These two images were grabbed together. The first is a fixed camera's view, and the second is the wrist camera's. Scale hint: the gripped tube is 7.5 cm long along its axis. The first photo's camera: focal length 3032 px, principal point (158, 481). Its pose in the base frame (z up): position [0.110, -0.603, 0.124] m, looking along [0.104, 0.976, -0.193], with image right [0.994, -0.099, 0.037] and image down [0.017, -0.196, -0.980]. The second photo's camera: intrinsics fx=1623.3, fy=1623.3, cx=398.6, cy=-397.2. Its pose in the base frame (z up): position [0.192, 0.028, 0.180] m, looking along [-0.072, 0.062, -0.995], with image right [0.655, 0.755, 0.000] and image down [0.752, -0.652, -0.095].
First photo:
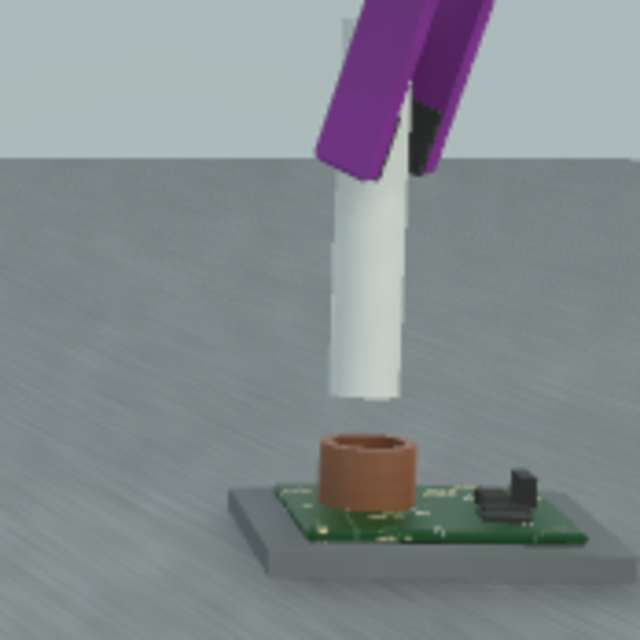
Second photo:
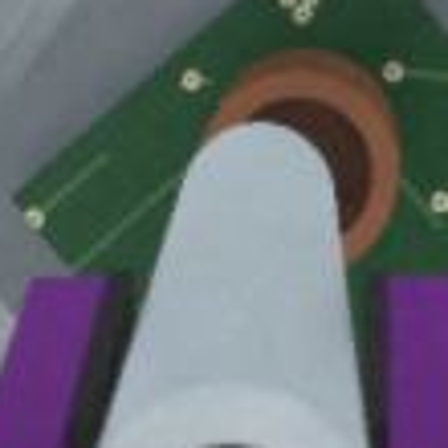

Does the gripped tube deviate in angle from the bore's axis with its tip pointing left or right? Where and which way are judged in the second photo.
left

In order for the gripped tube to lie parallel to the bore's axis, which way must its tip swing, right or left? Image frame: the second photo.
right

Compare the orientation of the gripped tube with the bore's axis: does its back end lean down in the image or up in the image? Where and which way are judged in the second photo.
up

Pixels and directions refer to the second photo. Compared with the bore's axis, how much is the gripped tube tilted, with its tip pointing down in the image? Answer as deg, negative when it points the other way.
+3
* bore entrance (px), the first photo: (368, 441)
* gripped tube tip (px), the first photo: (363, 395)
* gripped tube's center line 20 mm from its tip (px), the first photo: (367, 295)
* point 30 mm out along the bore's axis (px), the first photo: (376, 294)
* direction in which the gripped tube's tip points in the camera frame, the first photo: [-0.03, 0.99, 0.11]
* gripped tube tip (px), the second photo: (257, 202)
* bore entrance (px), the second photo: (297, 174)
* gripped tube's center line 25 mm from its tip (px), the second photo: (251, 271)
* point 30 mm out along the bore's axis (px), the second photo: (274, 269)
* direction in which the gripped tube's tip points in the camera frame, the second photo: [-0.07, 0.15, 0.99]
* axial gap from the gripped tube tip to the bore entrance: 0.99 cm
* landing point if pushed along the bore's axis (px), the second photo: (266, 174)
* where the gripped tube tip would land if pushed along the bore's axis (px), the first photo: (361, 443)

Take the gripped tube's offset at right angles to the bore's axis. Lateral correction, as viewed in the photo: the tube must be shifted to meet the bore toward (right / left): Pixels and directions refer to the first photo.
Right

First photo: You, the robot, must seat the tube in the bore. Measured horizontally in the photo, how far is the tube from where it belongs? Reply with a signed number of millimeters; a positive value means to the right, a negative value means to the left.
-1.5 mm
